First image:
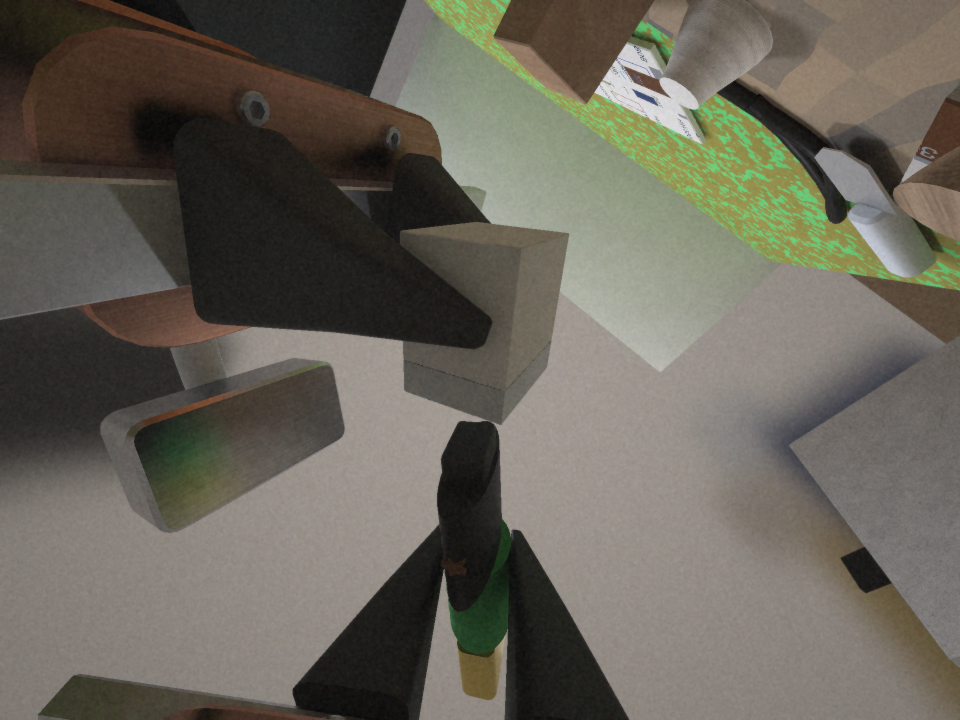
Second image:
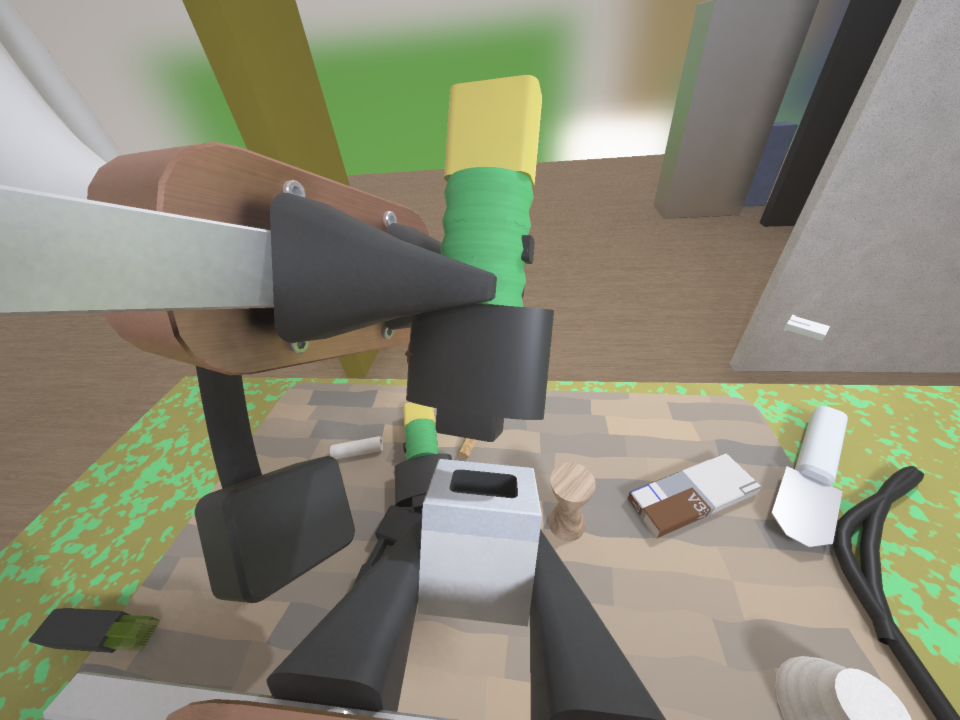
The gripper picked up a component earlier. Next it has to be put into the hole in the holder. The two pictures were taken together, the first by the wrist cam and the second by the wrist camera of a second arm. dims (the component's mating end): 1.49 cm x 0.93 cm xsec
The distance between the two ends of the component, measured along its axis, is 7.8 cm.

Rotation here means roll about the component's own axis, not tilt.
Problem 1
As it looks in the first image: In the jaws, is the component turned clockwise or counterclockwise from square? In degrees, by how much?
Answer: Clockwise, 8°
